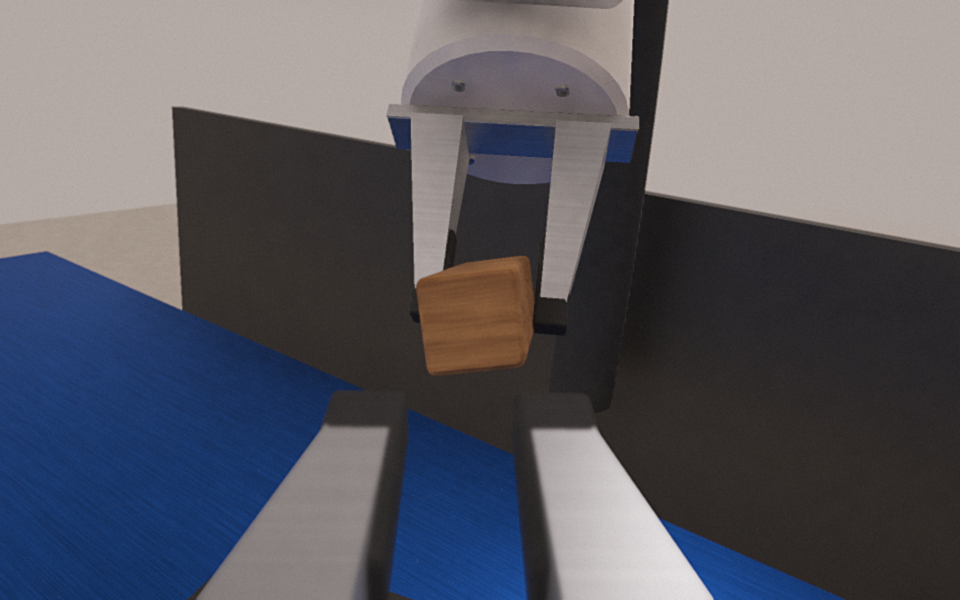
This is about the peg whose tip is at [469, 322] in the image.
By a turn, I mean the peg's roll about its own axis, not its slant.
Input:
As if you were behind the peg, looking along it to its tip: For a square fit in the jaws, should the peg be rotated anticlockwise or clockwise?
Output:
anticlockwise
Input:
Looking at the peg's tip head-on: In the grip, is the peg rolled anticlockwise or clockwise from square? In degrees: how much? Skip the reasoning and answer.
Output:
12° anticlockwise
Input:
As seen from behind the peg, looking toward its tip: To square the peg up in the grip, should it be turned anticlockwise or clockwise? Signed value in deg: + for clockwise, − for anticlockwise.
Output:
-12
